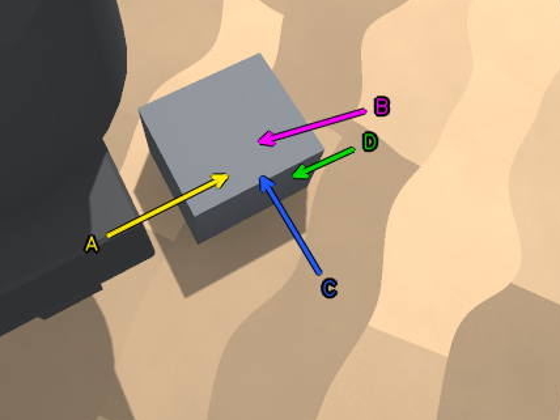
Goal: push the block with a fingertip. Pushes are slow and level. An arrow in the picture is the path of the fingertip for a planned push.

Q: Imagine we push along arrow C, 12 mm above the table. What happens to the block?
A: It slides, and turns counterclockwise by about 5° (seen from above).
